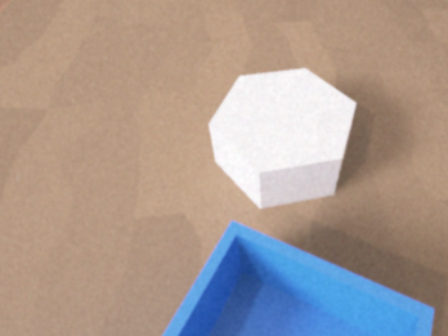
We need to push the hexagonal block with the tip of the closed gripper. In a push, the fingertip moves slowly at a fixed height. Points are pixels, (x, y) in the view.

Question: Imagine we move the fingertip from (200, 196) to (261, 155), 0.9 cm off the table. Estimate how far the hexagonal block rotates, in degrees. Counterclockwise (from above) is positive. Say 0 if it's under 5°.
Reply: 0
